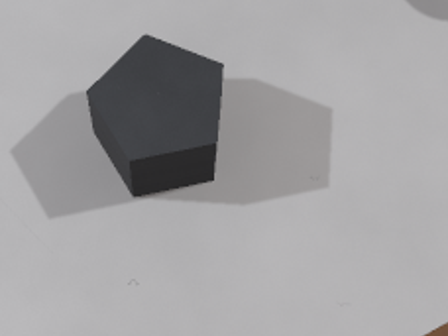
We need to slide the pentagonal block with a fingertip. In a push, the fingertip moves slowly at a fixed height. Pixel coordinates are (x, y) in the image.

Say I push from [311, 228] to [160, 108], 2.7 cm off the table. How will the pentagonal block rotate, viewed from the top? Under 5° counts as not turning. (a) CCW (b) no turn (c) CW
b
